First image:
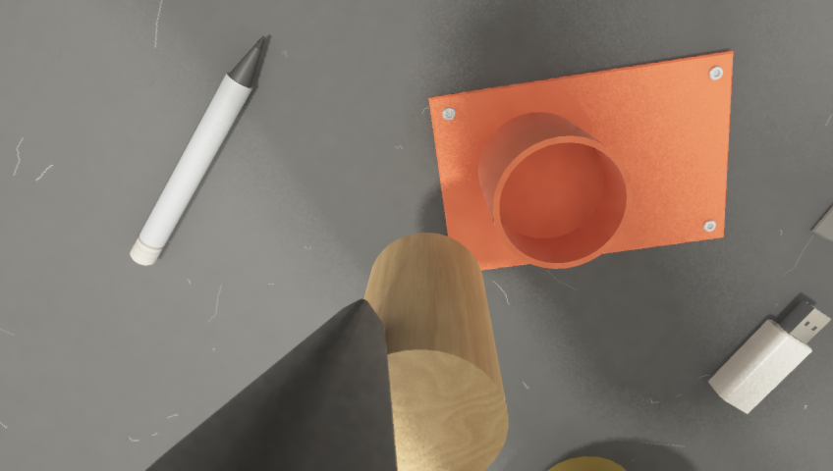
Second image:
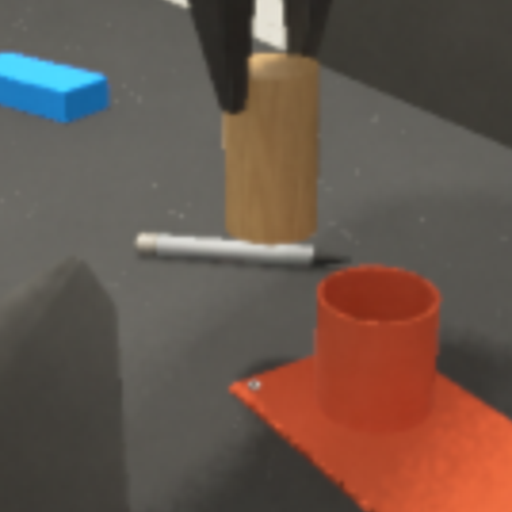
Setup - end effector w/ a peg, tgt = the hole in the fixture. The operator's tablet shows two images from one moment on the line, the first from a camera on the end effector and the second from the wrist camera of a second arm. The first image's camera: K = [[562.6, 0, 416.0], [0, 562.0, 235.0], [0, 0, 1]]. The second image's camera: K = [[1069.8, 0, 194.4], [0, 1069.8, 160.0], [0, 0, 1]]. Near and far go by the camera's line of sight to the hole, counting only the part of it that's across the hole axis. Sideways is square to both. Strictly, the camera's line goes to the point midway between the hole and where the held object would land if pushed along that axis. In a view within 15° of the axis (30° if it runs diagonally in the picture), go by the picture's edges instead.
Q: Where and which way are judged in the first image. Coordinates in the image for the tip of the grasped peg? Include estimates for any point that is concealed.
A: (426, 285)

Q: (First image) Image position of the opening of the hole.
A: (562, 205)

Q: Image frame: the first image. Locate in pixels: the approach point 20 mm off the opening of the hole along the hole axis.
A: (584, 233)

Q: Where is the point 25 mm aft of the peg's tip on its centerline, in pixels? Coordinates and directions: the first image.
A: (424, 337)

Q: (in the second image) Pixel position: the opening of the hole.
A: (378, 293)

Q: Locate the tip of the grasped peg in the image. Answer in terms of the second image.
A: (271, 226)

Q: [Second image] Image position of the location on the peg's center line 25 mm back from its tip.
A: (271, 152)

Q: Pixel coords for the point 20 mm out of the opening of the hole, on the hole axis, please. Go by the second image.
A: (381, 233)

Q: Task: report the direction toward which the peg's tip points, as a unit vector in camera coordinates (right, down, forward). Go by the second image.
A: [0.02, 0.94, 0.34]

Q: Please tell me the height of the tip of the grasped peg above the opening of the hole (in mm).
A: 10.5 mm

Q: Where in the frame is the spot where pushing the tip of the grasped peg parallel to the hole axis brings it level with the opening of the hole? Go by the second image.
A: (271, 256)

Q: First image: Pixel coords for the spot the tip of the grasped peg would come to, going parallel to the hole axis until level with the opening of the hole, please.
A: (425, 268)

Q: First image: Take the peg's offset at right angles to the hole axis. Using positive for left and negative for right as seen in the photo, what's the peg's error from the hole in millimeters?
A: +39.5 mm

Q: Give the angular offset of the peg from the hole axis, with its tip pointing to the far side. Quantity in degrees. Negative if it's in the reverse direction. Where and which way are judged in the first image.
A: +1

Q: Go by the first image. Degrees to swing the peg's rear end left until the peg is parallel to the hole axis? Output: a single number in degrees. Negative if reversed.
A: -1

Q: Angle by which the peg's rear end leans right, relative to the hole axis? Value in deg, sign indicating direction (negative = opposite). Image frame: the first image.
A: -1

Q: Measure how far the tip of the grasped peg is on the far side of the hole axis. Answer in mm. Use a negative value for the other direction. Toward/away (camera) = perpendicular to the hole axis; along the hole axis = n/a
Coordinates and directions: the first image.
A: +4.7

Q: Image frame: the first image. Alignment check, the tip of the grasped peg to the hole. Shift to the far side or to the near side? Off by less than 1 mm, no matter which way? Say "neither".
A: Near side

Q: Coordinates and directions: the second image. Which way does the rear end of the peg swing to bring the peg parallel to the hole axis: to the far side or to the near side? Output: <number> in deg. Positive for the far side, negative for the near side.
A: -2
